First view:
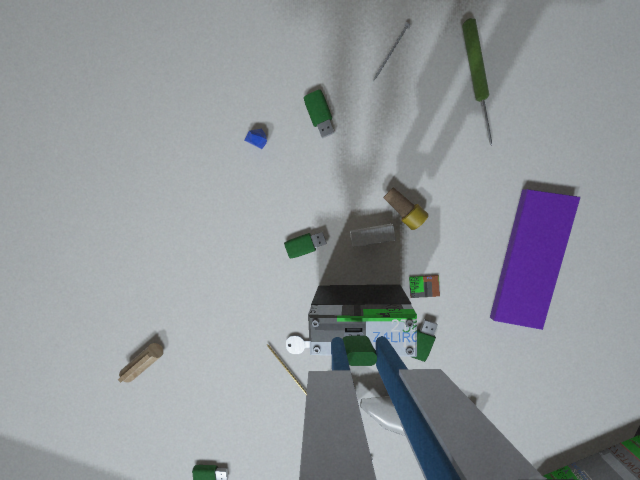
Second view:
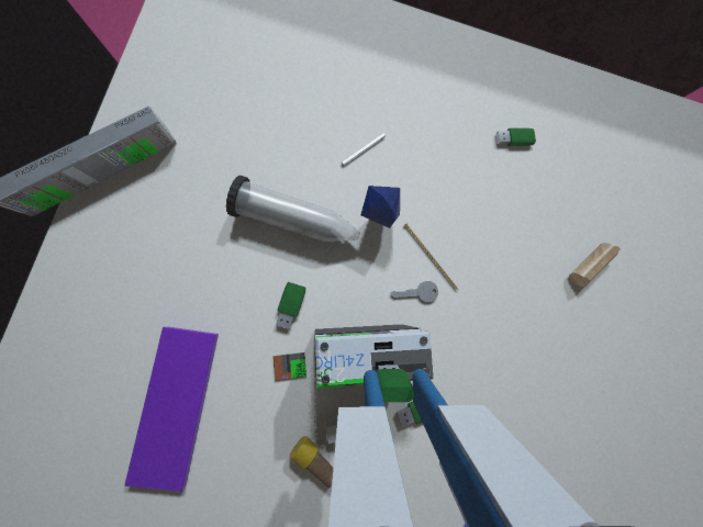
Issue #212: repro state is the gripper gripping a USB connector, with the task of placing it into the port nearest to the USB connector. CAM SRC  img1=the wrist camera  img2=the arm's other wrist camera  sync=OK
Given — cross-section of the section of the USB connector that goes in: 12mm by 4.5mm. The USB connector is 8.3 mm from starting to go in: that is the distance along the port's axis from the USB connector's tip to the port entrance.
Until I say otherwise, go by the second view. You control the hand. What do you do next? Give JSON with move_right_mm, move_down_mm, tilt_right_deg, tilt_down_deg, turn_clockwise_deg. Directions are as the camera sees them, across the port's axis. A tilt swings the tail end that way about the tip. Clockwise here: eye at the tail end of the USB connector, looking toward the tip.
{"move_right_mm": -0.4, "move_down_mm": -0.7, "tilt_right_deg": 6, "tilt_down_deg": -8, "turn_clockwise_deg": -1}
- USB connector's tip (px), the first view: [353, 335]
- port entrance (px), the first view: [353, 331]
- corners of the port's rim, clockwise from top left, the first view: [345, 327], [362, 327], [362, 334], [345, 334]
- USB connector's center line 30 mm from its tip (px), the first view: [359, 353]
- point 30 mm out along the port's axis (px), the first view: [354, 353]
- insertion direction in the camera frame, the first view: [0.11, -0.13, 0.99]
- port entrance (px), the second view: [384, 365]
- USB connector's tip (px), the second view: [388, 368]
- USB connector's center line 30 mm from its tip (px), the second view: [395, 388]
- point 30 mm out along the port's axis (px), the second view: [396, 375]
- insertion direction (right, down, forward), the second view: [-0.11, 0.14, 0.98]
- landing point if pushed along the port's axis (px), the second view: [385, 366]
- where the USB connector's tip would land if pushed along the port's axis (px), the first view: [353, 330]
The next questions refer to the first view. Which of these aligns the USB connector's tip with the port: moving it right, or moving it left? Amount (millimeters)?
right, 0.4 mm
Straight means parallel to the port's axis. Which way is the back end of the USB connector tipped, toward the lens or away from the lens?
Toward the lens
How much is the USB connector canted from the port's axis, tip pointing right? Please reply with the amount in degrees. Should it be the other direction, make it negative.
-7
